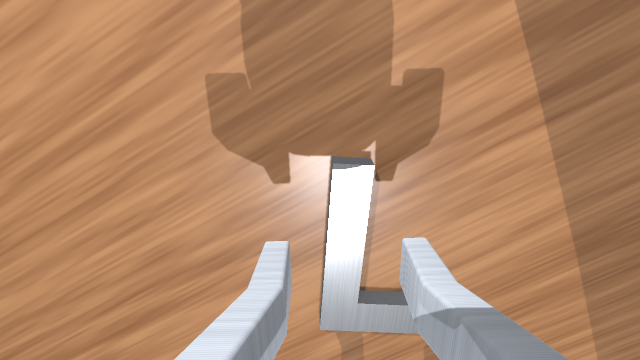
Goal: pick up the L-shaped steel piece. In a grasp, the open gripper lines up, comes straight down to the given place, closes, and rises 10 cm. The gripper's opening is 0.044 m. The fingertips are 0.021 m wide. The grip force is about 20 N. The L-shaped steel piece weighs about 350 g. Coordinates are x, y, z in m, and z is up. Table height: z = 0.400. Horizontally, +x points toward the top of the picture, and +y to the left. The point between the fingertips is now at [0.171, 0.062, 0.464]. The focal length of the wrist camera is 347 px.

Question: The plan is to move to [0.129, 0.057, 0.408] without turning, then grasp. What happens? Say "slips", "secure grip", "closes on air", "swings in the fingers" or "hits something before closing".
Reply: secure grip

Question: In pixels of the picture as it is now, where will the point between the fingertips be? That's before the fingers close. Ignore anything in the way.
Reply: [345, 267]
